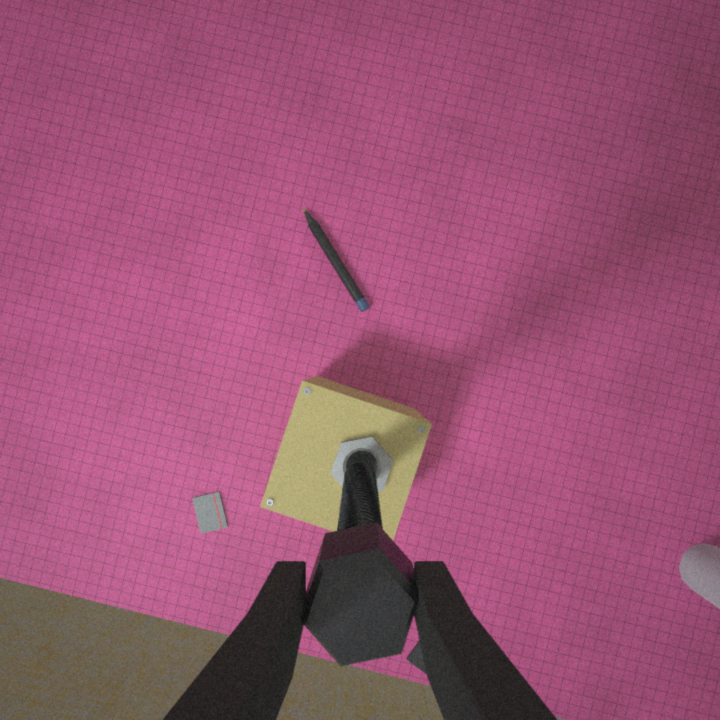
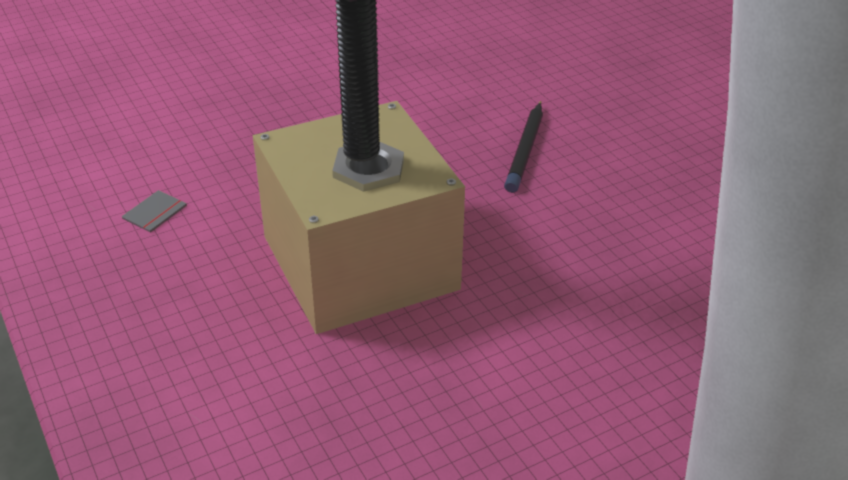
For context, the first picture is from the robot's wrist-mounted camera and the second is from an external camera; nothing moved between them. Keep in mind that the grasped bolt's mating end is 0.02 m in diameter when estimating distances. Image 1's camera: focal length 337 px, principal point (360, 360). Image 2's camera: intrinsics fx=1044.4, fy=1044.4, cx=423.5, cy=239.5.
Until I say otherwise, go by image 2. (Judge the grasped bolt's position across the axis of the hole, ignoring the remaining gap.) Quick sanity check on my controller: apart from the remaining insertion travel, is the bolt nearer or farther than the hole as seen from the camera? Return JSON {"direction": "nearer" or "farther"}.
{"direction": "nearer"}
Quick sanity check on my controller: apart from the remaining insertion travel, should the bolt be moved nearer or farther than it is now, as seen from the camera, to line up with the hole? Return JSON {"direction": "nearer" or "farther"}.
{"direction": "farther"}
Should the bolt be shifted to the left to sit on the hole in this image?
No
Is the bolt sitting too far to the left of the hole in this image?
Yes
